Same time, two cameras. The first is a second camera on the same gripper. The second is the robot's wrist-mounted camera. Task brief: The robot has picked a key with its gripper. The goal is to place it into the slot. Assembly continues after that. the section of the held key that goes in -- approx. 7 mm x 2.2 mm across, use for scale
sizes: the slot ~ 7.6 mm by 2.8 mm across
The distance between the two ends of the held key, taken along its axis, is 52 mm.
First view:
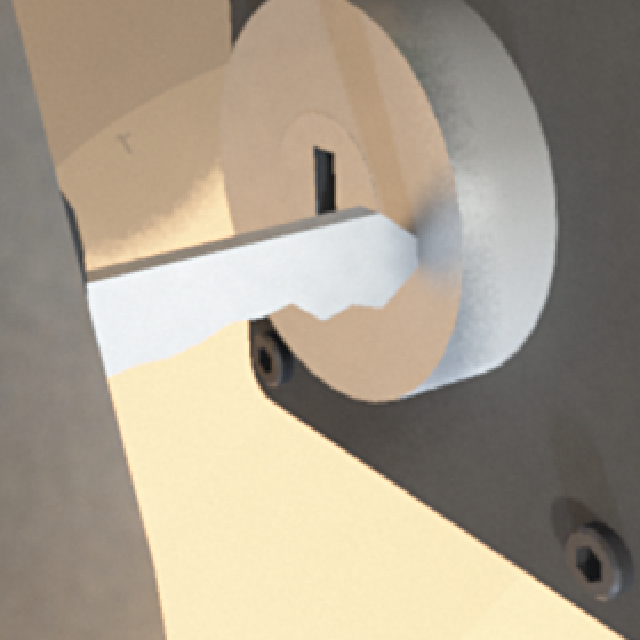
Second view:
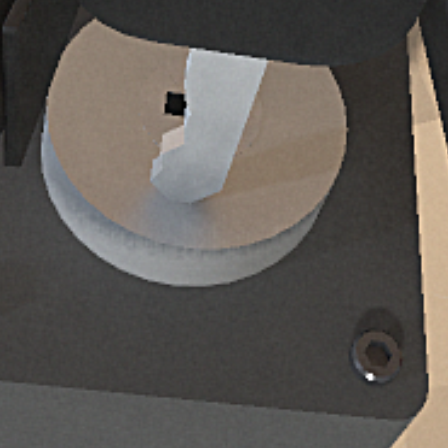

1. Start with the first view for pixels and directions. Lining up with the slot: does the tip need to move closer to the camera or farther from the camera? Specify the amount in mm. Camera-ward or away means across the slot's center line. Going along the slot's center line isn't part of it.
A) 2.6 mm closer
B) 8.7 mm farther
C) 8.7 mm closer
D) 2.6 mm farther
B

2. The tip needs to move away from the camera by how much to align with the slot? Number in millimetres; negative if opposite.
8.7

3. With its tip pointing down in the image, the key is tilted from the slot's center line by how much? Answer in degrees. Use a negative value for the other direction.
0

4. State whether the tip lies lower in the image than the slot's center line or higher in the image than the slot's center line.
lower

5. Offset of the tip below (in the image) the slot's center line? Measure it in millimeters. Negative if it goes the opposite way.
5.0

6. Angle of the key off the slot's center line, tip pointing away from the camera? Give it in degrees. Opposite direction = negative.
0
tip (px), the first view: [407, 248]
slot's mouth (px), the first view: [326, 197]
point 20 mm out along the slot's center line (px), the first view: [84, 256]
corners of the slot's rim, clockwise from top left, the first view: [313, 145], [335, 152], [338, 250], [317, 240]
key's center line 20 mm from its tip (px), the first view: [148, 314]
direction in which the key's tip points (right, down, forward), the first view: [0.91, -0.20, 0.36]
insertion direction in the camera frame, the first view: [0.91, -0.21, 0.36]
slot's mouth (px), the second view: [201, 107]
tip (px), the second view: [181, 191]
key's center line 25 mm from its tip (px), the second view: [230, 36]
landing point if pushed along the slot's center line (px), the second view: [180, 192]
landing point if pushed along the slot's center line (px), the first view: [409, 248]
